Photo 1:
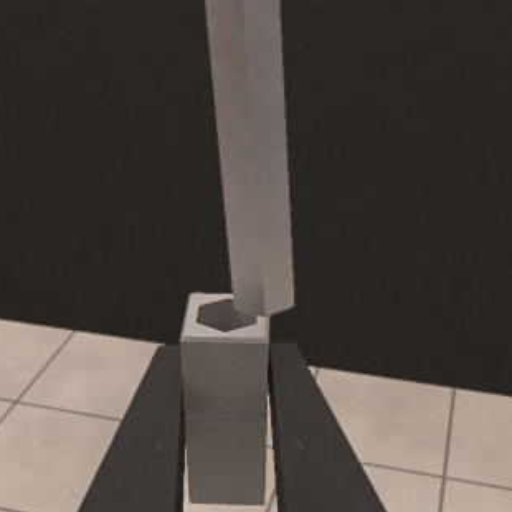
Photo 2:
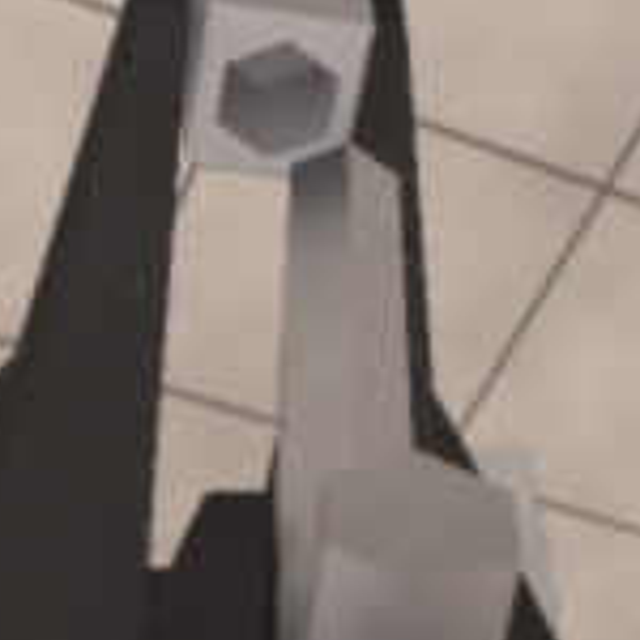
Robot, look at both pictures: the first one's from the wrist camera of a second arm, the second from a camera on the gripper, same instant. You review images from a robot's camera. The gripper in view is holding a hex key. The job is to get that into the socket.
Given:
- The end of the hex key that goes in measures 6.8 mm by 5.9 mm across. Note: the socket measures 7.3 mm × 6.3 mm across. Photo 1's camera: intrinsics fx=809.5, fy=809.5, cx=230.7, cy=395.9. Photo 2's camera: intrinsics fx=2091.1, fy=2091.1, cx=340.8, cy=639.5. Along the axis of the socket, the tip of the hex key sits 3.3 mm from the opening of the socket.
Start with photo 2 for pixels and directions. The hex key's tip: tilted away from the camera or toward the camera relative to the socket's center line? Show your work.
Tip at (340, 194)
30 mm back along its center line: (343, 531)
If it were straight, that would be at (391, 557)
The difference has a component of 29.3 px toward the camera
At about 16.98 px/mm, that's 29.3 / 16.98 = 1.7 mm
Its back end leans asin(1.7 / 30) = 3° that way, so its tip points away from the camera
So: Away
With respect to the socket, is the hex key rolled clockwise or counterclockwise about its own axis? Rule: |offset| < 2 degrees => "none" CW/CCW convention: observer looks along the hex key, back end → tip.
Counterclockwise
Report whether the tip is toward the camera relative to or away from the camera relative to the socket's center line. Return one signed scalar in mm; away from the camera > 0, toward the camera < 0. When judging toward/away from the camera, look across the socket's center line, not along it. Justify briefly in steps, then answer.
Photo 2: tip at (340, 194), socket at (277, 100)
Photo 1: tip at (263, 303), socket at (227, 314)
Let g be the gap along the axis, d the offset away from photo 2's camera, and s the offset to the right in photo 2
s ≈ 2.8 mm
In photo 2 it looks 5.3 mm out along the axis: 0.49 g + 0.87 d - 0.02 s = 5.3
In photo 1 it looks 1.0 mm out along the axis: 0.87 g - 0.49 d + 0.11 s = 1.0
Solving: g = 3.2 mm, d = 4.3 mm
So: 4.3
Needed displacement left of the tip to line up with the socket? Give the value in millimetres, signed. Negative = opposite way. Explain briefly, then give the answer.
Tip at (340, 194), socket at (277, 100)
Gap along the axis ≈ 3.3 mm
Pushed straight in, it lands at (336, 162)
Its miss has a component of 50.6 px right
Scale that way ≈ 18.13 px/mm
Offset = 50.6 / 18.13 = 2.8 mm
So: 2.8
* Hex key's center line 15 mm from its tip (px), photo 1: (253, 153)
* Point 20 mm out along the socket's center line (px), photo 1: (224, 123)
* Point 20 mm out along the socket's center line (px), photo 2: (300, 312)
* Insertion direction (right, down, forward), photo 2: [-0.08, -0.69, 0.72]
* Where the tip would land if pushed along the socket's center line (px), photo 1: (263, 331)
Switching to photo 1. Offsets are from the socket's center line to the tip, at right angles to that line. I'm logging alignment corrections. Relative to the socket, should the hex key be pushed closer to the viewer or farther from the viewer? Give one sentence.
It should be pushed farther from the viewer.
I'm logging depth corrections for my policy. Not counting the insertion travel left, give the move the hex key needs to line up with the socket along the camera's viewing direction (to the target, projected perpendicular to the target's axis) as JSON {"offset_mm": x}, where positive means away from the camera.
{"offset_mm": 3.5}
